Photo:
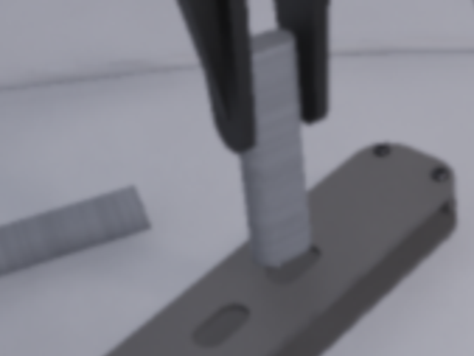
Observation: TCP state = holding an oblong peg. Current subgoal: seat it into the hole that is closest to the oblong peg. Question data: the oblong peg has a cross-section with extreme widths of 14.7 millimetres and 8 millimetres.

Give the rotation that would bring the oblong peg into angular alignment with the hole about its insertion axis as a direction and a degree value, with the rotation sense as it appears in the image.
anticlockwise 13 deg
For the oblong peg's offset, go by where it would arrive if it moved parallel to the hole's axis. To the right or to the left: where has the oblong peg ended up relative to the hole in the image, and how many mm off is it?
To the left, 2 mm
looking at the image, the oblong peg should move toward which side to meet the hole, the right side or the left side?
the right side
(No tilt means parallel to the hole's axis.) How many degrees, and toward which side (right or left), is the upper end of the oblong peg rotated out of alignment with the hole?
4° to the right
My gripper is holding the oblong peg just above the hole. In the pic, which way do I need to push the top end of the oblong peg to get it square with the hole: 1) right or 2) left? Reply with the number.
2
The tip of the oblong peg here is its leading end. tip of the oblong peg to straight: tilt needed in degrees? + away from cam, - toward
+4°
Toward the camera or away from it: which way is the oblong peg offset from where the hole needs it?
Away
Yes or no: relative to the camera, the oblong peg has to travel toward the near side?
Yes
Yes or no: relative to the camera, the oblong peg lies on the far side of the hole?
Yes
